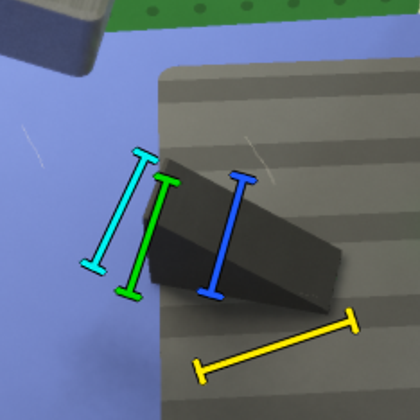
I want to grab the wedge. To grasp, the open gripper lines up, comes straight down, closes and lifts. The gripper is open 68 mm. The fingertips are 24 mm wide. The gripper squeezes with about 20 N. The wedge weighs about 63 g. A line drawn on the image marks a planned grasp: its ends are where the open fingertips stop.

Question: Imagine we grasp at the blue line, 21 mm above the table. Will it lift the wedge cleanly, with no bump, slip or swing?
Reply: Yes.
